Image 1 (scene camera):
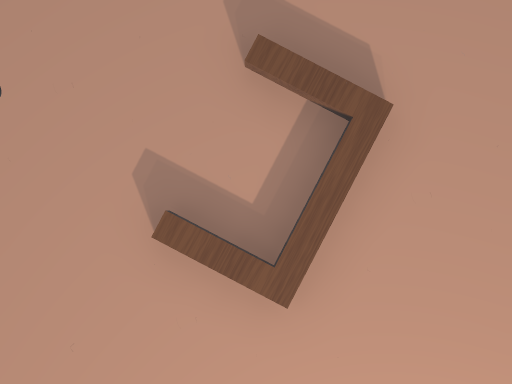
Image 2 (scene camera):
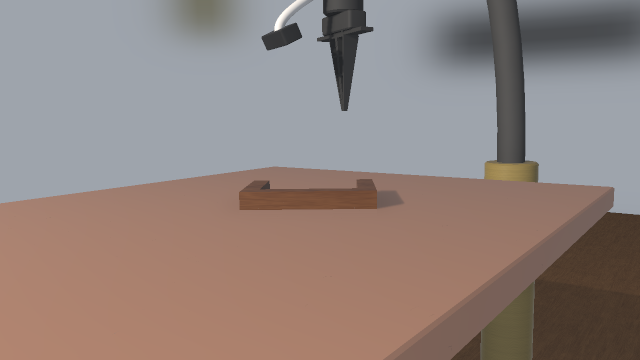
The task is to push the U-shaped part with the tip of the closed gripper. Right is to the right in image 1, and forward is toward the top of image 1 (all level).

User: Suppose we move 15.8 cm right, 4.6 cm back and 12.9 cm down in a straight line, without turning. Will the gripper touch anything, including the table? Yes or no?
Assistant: Yes
